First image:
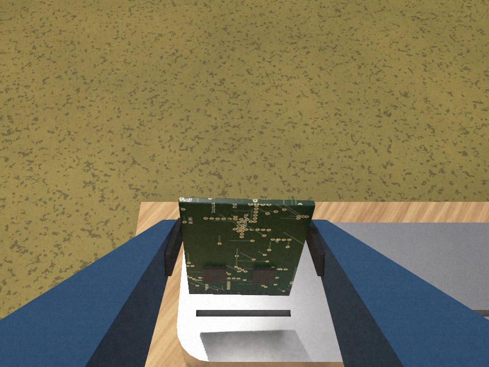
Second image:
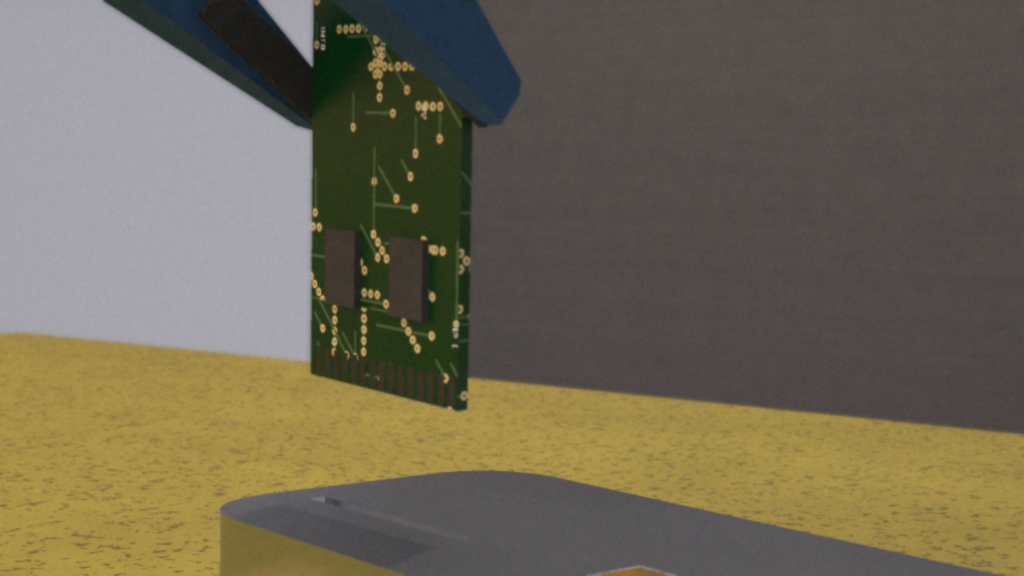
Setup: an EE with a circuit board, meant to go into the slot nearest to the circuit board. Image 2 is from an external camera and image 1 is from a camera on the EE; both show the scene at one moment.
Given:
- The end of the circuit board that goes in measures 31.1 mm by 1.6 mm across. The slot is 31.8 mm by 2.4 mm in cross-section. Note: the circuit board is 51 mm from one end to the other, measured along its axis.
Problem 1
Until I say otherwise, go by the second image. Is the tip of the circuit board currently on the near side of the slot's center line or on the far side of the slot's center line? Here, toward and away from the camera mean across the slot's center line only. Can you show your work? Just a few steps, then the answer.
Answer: The second image: tip at (384, 391), slot at (388, 517)
The first image: tip at (239, 292), slot at (243, 313)
Let g be the gap along the axis, d the offset away from the second image's camera, and s the offset to the right in the second image
s ≈ -0.7 mm
In the second image it looks 15.5 mm out along the axis: 0.98 g + 0.2 d = 15.5
In the first image it looks -1.2 mm across the axis (right is positive): -0.81 d + 0.59 s = -1.2
Solving: g = 15.6 mm, d = 1.0 mm
Answer: far side

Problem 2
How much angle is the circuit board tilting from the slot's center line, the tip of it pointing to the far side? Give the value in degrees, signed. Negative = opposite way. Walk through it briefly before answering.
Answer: If it were straight, the circuit board would be seen about 83° from end-on
It's seen about 80° from end-on
Its tail end leans 83 - 80 = 3° to the near side, so its tip points to the far side
Answer: 3
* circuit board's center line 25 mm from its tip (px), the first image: (242, 255)
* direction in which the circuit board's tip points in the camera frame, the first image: [-0.04, 0.59, 0.81]
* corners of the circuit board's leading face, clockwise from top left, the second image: (310, 374), (320, 373), (467, 410), (456, 412)
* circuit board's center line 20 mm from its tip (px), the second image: (386, 230)
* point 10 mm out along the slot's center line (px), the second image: (389, 437)
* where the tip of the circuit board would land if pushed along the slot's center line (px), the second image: (382, 515)
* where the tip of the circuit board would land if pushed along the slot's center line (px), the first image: (239, 313)
